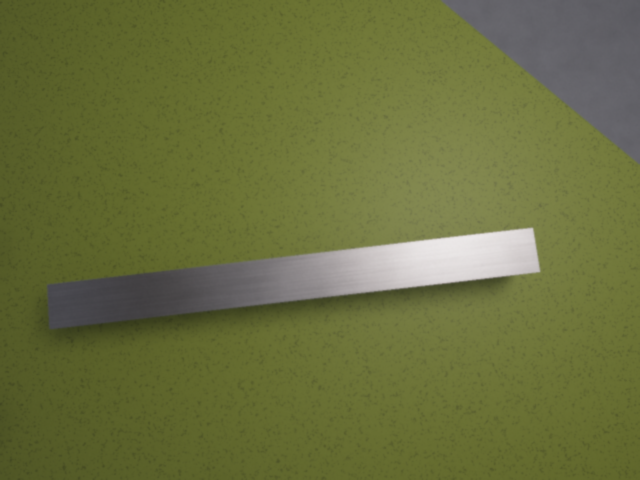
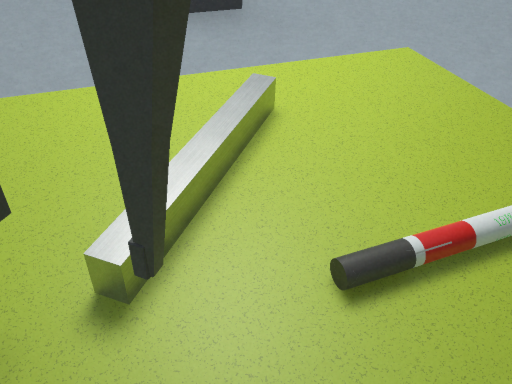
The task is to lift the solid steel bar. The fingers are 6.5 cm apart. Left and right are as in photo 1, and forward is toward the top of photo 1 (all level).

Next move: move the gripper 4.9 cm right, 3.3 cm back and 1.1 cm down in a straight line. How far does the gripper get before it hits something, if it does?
All the way
